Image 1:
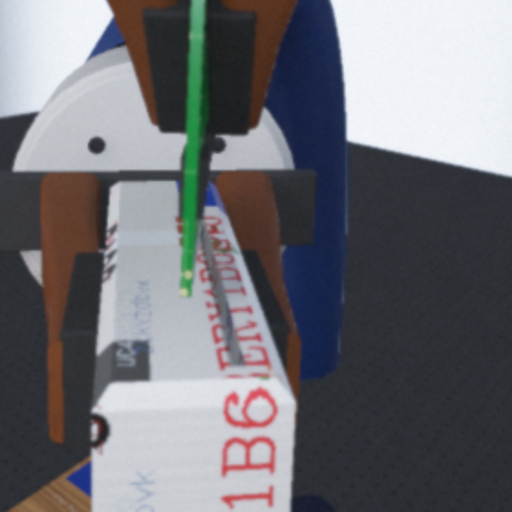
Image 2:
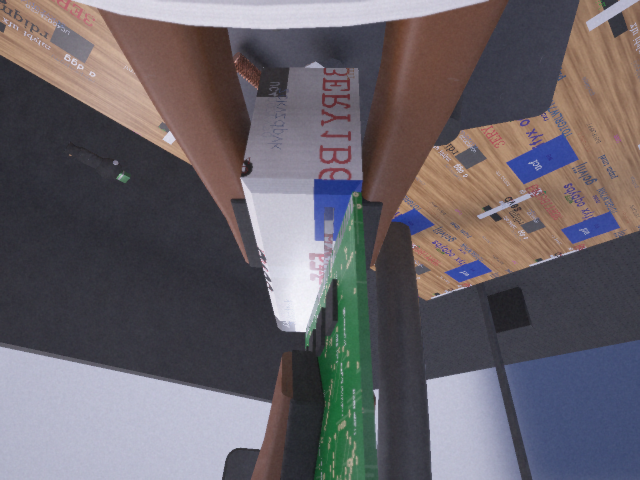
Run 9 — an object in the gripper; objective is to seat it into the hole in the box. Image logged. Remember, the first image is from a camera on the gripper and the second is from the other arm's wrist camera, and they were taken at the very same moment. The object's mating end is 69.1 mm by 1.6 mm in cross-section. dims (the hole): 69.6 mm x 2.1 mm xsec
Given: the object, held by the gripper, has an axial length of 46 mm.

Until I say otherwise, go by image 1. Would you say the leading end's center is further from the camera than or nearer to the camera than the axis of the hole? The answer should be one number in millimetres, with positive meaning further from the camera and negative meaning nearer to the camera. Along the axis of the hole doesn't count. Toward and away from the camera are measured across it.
10.4
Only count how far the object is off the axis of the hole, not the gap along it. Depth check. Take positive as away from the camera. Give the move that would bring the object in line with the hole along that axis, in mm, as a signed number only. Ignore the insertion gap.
-10.4
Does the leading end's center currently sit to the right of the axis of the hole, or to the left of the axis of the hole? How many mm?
1.6 mm left
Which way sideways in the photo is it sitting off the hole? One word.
left
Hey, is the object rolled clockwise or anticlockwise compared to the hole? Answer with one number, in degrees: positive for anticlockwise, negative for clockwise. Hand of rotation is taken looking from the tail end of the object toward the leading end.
-9
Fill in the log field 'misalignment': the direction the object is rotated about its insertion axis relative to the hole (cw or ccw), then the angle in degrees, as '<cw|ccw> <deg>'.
cw 9
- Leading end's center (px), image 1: (200, 208)
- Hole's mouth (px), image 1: (208, 251)
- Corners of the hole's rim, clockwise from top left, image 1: (186, 188), (196, 187), (244, 362), (228, 362)
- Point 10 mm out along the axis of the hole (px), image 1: (209, 196)
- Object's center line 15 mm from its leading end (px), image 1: (203, 130)
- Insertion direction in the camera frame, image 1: [-0.03, 0.98, 0.18]
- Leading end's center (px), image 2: (325, 279)
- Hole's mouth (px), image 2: (327, 284)
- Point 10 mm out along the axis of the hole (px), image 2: (326, 318)
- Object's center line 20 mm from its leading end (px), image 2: (325, 359)
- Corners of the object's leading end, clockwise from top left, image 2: (351, 195), (359, 196), (311, 326), (306, 326)
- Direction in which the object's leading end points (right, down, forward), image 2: [0.02, -0.83, 0.55]
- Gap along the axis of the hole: 3.9 mm
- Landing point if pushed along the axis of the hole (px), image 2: (325, 266)
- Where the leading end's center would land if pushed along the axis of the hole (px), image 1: (199, 228)
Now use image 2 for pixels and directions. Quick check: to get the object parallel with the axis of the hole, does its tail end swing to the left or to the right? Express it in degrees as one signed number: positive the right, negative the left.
-1
